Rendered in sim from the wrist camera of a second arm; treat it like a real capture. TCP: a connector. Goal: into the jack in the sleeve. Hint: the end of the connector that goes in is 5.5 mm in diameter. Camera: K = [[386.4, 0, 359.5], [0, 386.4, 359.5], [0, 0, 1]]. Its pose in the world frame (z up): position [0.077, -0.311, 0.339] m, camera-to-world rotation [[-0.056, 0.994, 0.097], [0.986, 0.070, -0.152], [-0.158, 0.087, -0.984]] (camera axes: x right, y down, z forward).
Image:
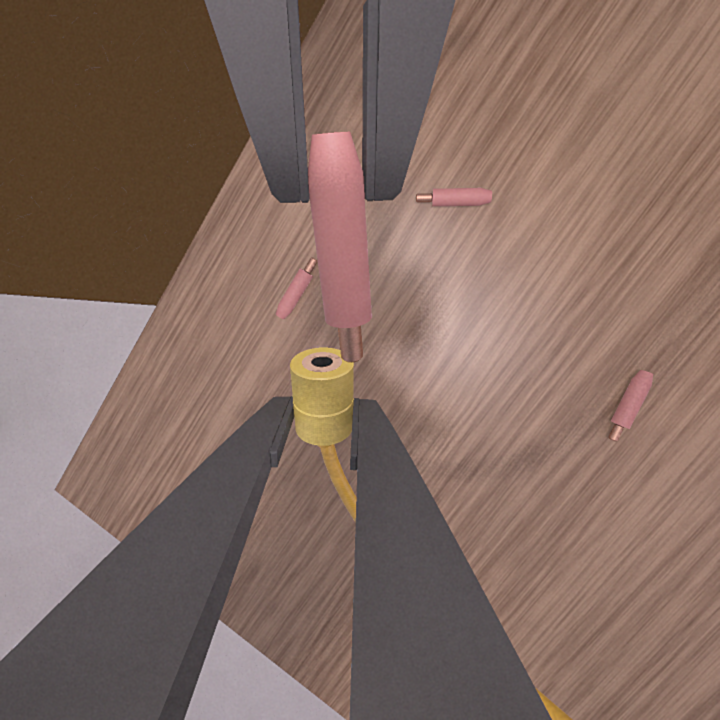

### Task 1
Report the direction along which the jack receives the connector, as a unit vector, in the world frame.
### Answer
[0.91, -0.03, -0.41]

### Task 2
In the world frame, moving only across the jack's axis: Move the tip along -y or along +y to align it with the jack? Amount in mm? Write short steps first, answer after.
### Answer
Move right ≈ -8.0 mm, along [-0.07, 0.97, -0.22]
Move farther from the camera ≈ 12.4 mm, along [-0.41, -0.23, -0.88]
y: -8.0 × 0.97 + 12.4 × -0.23 = -10.6 mm
=> 10.6 mm -y

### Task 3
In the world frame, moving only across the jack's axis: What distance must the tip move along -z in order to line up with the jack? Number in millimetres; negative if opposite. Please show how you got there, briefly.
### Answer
Move right ≈ -8.0 mm, along [-0.07, 0.97, -0.22]
Move farther from the camera ≈ 12.4 mm, along [-0.41, -0.23, -0.88]
z: -8.0 × -0.22 + 12.4 × -0.88 = -9.2 mm
=> 9.2

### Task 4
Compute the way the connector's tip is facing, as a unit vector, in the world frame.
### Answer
[0.90, 0.06, -0.43]

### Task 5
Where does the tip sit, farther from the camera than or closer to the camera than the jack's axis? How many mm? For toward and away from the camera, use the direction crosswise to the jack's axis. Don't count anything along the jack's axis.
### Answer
12.4 mm closer

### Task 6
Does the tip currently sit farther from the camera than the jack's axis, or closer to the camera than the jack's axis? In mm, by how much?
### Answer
12.4 mm closer

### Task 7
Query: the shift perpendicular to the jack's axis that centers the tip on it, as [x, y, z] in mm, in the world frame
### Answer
[-4.5, -10.6, -9.2]
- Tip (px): [352, 358]
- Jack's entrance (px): [322, 361]
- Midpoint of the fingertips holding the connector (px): [336, 200]
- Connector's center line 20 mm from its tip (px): [345, 280]
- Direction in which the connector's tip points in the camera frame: [0.07, 0.86, 0.50]
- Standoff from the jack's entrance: 7.9 mm
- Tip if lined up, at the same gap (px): [321, 336]
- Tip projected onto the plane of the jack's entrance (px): [352, 385]
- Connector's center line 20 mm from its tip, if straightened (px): [352, 280]
